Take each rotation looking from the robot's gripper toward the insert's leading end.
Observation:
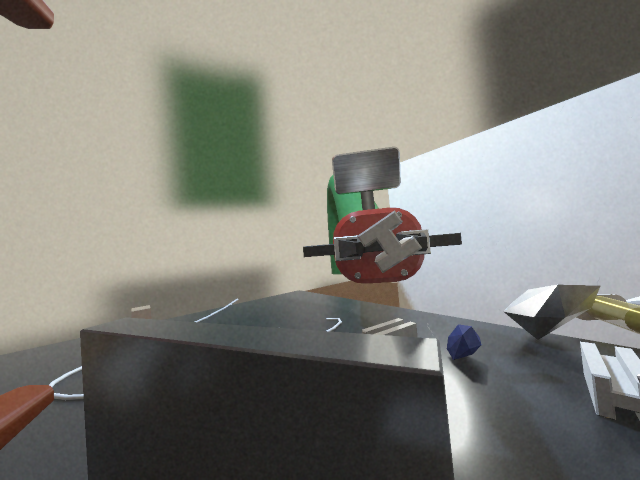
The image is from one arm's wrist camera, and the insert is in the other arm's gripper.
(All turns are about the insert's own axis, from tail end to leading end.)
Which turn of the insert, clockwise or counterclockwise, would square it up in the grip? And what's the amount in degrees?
Counterclockwise, 29°

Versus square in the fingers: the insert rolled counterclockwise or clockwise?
Clockwise
